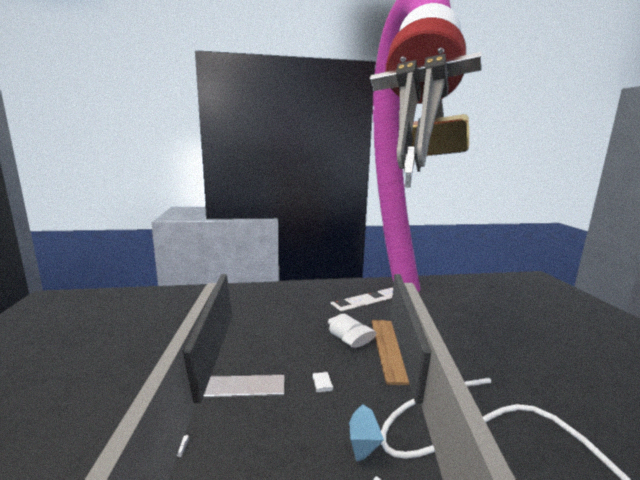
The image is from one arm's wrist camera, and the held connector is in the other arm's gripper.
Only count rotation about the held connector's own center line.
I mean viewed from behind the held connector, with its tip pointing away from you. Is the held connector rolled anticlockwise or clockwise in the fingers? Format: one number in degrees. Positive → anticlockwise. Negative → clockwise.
11
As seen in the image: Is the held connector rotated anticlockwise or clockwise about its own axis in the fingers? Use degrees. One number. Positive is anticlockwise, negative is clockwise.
-11
